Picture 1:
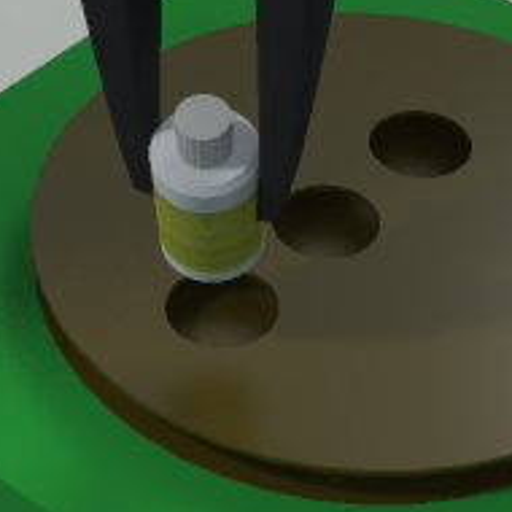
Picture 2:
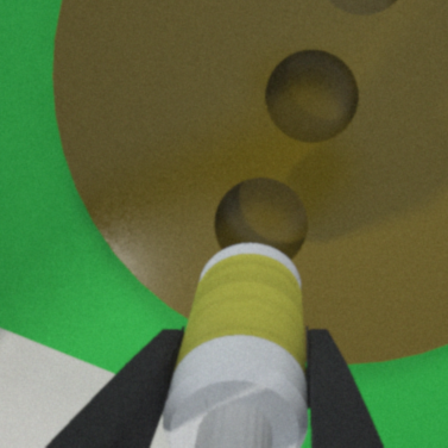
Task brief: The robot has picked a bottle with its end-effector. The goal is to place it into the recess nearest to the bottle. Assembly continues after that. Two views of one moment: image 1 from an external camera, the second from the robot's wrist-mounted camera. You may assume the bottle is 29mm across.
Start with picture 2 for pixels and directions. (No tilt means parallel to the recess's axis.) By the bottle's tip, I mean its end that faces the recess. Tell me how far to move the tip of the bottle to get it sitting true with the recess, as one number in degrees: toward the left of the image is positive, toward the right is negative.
-5°
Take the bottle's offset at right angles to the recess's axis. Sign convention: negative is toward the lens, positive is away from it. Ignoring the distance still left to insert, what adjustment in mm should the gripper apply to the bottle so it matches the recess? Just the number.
-6.8
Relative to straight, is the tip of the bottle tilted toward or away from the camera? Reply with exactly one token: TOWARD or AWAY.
TOWARD
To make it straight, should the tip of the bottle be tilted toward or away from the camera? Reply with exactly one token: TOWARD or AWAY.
AWAY
